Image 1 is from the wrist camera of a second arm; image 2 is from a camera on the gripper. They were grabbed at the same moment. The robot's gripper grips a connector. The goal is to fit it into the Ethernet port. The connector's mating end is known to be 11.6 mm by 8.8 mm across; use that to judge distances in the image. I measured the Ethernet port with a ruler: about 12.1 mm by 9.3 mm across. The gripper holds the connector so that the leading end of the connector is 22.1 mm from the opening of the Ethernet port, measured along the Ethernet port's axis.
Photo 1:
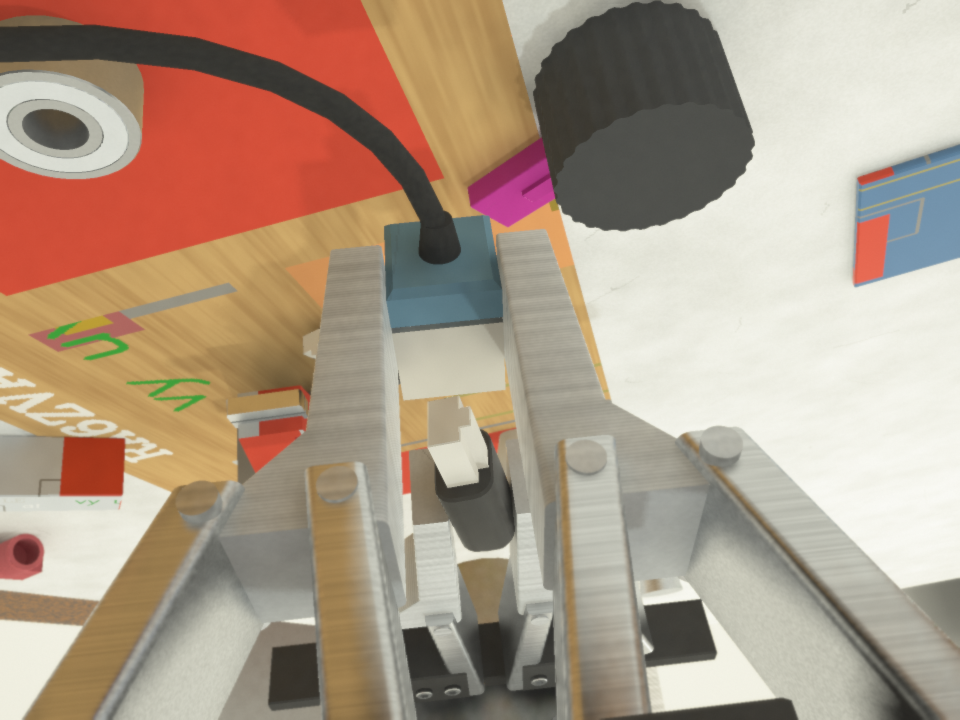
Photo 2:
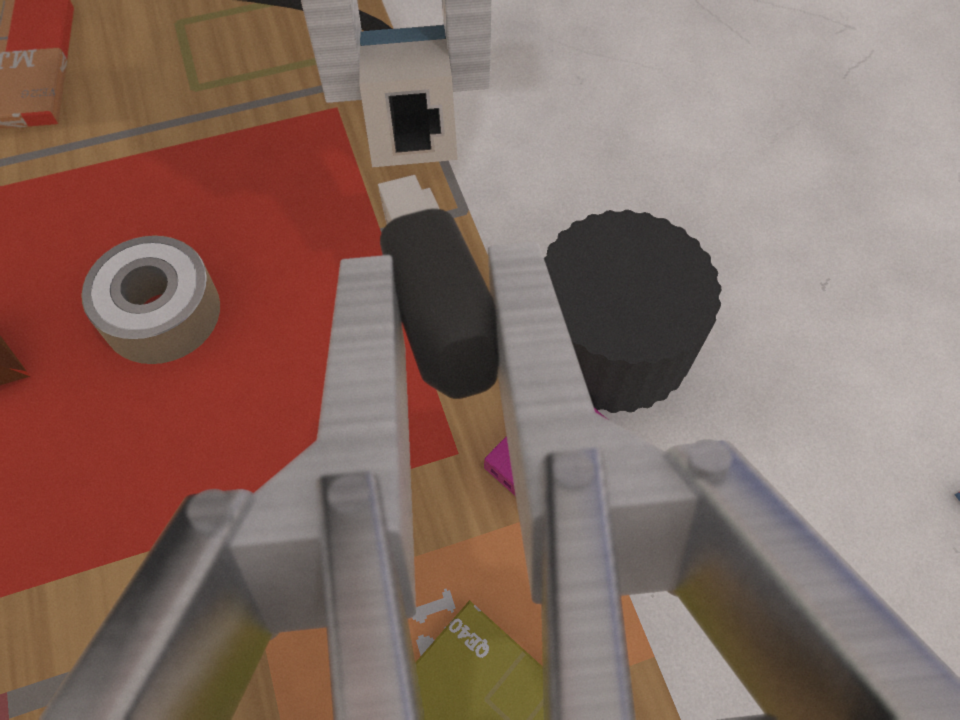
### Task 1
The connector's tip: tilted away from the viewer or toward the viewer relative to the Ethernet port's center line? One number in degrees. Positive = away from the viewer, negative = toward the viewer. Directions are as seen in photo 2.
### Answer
+1
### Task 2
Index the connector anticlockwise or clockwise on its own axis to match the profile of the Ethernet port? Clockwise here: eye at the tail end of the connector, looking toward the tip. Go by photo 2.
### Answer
Clockwise
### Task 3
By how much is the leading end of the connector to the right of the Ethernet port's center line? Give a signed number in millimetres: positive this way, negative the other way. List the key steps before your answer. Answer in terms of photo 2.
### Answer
Tip at (401, 206), Ethernet port at (410, 123)
Gap along the axis ≈ 22.1 mm
Pushed straight in, it lands at (398, 141)
Its miss has a component of 13.0 px to the left
Scale that way ≈ 5.16 px/mm
Offset = 13.0 / 5.16 = 2.5 mm
Answer: -2.5
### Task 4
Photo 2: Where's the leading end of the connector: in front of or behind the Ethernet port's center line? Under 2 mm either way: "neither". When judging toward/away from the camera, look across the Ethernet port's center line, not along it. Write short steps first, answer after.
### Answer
Photo 2: tip at (401, 206), Ethernet port at (410, 123)
Photo 1: tip at (443, 420), Ethernet port at (450, 356)
Let g be the gap along the axis, d the offset away from photo 2's camera, and s the offset to the right in photo 2
s ≈ -2.5 mm
In photo 2 it looks 14.1 mm out along the axis: 0.48 g + 0.87 d + 0.01 s = 14.1
In photo 1 it looks 12.4 mm out along the axis: 0.68 g - 0.73 d - 0.04 s = 12.4
Solving: g = 22.3 mm, d = 3.9 mm
Answer: Behind
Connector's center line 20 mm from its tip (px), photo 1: (468, 475)
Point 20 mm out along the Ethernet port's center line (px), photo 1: (457, 426)
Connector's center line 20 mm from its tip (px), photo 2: (429, 273)
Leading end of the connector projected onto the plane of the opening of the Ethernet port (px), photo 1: (433, 342)
